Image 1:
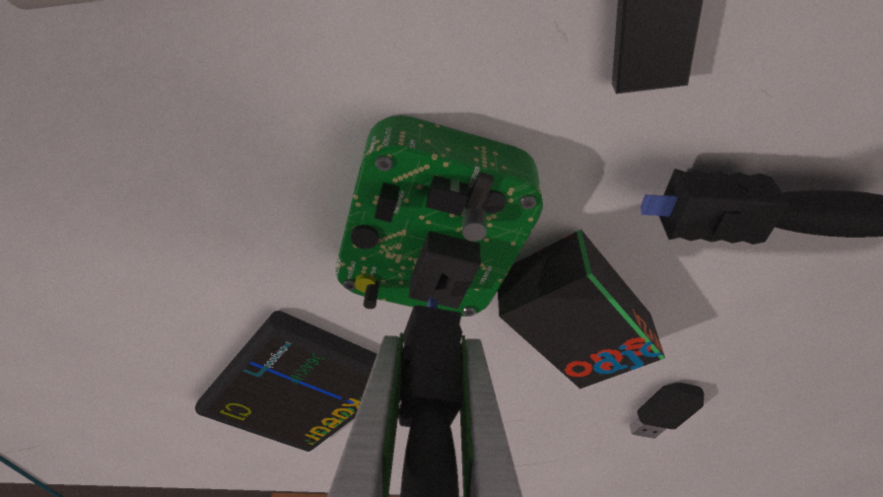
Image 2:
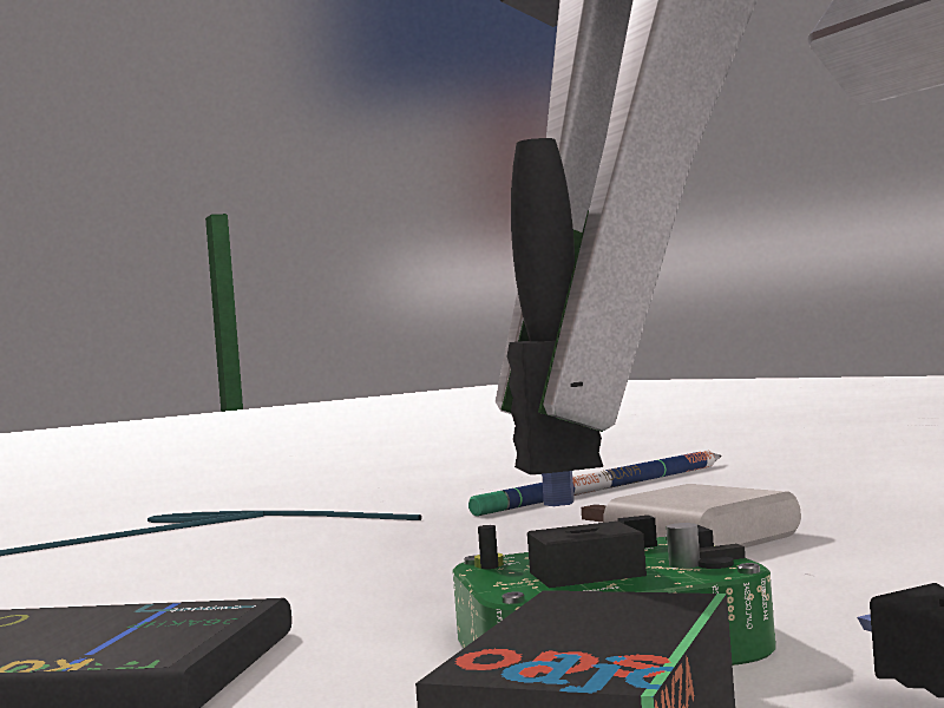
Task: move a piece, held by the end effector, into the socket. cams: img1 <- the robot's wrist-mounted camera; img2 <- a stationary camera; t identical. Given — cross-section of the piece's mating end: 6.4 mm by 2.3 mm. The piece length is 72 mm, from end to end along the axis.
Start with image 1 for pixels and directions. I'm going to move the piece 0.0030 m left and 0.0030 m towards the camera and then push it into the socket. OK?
No. That move goes the wrong way. Tilt the piece's tail end 2° left, pivoting on its tip. Shift the piece 0.0030 m right and 0.0030 m towards the camera. Then guide it straight in.
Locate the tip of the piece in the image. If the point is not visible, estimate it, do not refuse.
[431, 303]
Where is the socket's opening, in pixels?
[443, 282]
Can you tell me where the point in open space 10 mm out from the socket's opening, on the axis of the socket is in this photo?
[442, 310]
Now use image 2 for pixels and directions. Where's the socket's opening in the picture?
[583, 531]
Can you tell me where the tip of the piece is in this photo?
[560, 504]
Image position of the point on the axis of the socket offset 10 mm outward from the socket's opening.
[579, 481]
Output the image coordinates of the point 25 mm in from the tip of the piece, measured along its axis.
[552, 380]
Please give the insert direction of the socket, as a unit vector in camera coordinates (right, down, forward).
[0.08, 1.00, 0.01]
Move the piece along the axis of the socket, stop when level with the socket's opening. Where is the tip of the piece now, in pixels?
[563, 531]
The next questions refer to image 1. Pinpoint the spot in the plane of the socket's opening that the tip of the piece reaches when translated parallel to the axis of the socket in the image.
[432, 289]
